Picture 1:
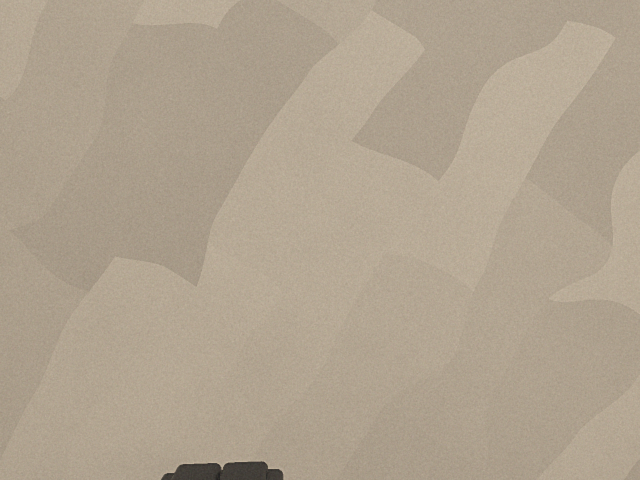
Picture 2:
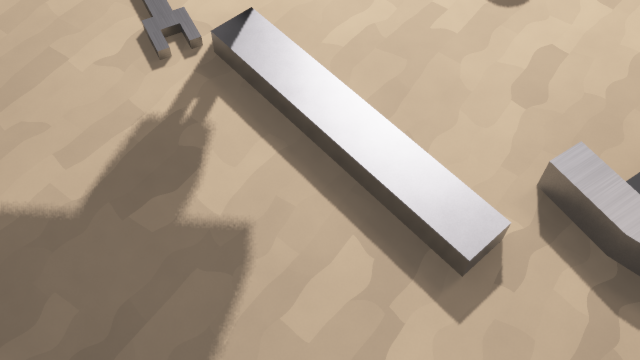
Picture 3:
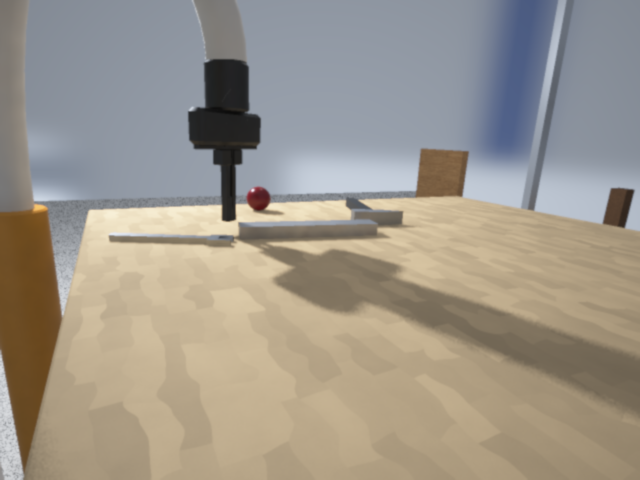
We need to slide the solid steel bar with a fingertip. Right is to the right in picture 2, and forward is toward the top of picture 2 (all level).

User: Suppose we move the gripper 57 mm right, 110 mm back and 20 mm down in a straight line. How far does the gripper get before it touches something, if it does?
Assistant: About 12 mm
